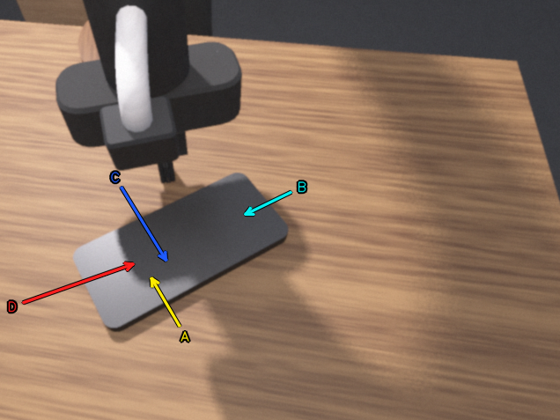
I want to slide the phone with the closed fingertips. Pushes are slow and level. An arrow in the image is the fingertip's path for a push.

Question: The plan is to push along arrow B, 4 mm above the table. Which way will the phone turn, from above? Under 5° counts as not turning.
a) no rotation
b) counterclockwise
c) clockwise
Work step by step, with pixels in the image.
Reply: The push goes from (290, 192) to (245, 214).
In the image, it goes mostly left.
The center of mass is at (182, 245).
The push's line passes through the center of mass.
Pushing left, through the center of mass, slides it with almost no turn.
Answer: a
